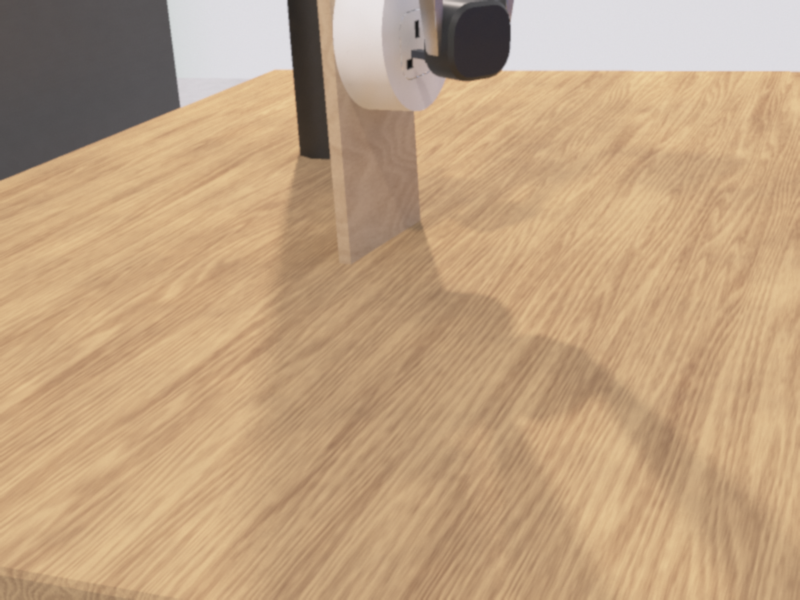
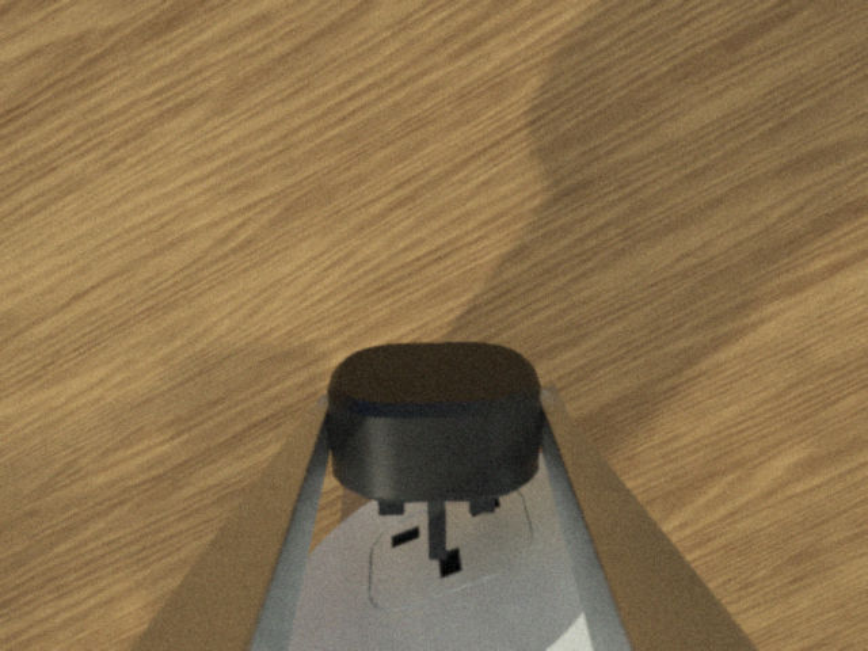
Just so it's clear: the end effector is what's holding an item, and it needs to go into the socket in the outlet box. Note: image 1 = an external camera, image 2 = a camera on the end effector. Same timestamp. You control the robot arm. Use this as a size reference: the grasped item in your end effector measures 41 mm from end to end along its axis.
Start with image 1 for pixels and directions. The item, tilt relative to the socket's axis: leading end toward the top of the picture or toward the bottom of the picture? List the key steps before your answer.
Leading end at (429, 33)
30 mm back along its center line: (468, 39)
If it were straight, that would be at (480, 33)
The difference has a component of 5.5 px toward the bottom of the picture
At about 1.94 px/mm, that's 5.5 / 1.94 = 2.8 mm
Its rear end leans asin(2.8 / 30) = 5° that way, so its leading end points toward the top of the picture
So: up

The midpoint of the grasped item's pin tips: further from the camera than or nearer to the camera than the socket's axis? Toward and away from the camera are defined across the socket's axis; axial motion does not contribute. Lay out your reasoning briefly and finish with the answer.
Image 1: leading end at (429, 33), socket at (417, 43)
Image 2: leading end at (437, 532), socket at (447, 543)
Let g be the gap along the axis, d the offset away from image 1's camera, and s the offset downward in image 1
s ≈ -5.3 mm
In image 1 it looks 6.3 mm out along the axis: 0.89 g + 0.45 d = 6.3
In image 2 it looks -1.1 mm across the axis (right is positive): -0.94 d + 0.35 s = -1.1
Solving: g = 7.5 mm, d = -0.8 mm
So: nearer

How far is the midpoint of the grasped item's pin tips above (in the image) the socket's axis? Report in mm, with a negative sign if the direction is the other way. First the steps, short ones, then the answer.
Leading end at (429, 33), socket at (417, 43)
Gap along the axis ≈ 7.5 mm
Pushed straight in, it lands at (417, 33)
Its miss has a component of 10.0 px toward the top of the picture
Scale that way ≈ 1.87 px/mm
Offset = 10.0 / 1.87 = 5.3 mm
So: 5.3

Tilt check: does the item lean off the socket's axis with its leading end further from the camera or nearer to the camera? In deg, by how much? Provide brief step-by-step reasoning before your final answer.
If it were straight, the item would be seen about 64° from end-on
It's seen about 43° from end-on
Its rear end leans 64 - 43 = 21° nearer to the camera, so its leading end points further from the camera
So: further, 21 degrees

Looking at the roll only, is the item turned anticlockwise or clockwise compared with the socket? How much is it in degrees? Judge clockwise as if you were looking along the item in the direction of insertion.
clockwise, 2 degrees
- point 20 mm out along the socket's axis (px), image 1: (450, 43)
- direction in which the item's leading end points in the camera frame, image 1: [-0.66, -0.26, 0.71]
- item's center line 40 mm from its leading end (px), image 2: (433, 373)
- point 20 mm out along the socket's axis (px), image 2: (415, 478)
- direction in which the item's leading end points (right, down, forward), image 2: [0.02, 0.95, 0.31]
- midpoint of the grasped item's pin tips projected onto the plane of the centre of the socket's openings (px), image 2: (449, 557)

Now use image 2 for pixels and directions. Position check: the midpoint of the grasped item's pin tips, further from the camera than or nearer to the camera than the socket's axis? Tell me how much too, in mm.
nearer, 5.3 mm

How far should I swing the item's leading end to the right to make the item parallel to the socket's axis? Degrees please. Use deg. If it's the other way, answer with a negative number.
21
